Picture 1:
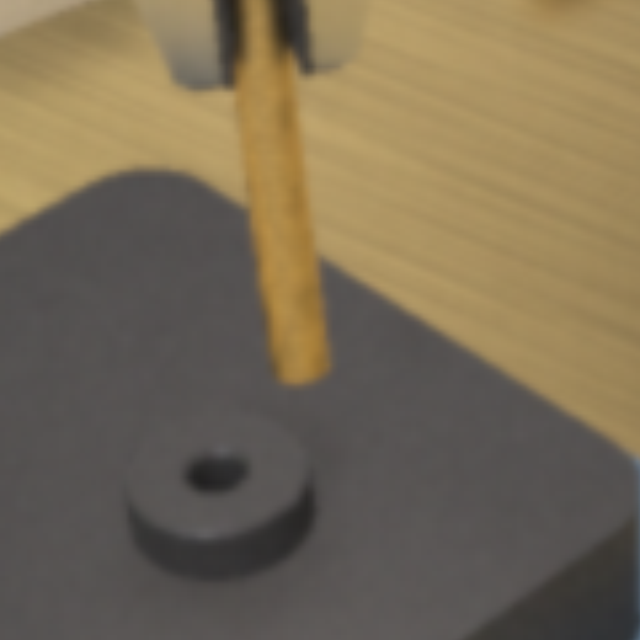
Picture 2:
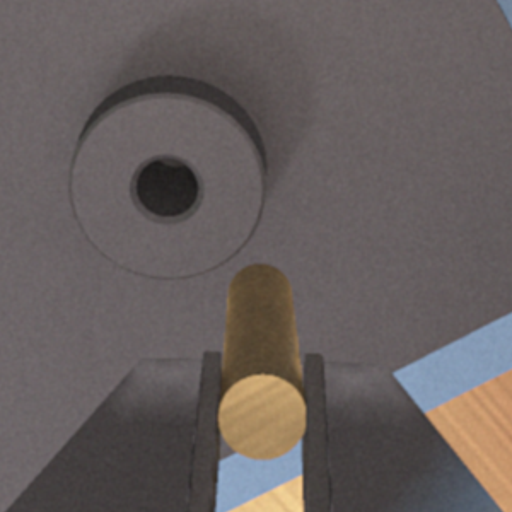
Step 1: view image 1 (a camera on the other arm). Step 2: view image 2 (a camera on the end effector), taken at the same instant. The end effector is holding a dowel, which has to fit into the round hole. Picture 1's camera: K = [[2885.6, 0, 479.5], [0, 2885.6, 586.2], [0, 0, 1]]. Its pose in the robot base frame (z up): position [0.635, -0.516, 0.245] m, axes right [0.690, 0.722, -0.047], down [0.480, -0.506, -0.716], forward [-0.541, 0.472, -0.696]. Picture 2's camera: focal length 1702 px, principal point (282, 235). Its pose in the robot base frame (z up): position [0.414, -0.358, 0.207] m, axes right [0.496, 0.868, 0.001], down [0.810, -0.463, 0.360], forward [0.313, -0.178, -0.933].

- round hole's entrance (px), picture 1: (216, 470)
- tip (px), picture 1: (300, 368)
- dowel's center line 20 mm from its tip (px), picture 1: (275, 176)
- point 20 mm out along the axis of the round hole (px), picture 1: (193, 312)
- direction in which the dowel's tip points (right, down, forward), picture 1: [0.08, 0.84, 0.54]
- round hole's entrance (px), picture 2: (166, 189)
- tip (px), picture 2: (260, 295)
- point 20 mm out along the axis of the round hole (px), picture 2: (151, 270)
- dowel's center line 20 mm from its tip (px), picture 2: (261, 346)
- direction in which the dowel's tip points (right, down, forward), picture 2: [-0.02, -0.16, 0.99]
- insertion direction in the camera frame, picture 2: [0.00, -0.36, 0.93]
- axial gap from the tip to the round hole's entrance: 14.6 mm
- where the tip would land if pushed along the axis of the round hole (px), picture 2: (261, 235)
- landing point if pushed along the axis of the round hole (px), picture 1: (313, 482)
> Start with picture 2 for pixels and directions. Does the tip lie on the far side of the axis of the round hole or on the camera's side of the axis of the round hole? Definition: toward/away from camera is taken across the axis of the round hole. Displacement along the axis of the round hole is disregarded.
far side
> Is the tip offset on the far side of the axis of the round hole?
yes
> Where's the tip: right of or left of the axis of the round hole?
right
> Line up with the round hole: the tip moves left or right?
left
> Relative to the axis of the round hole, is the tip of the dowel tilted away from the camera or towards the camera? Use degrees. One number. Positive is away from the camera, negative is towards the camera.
12
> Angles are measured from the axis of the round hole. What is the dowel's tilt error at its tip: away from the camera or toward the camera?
The tip is off by 12° away from the camera.
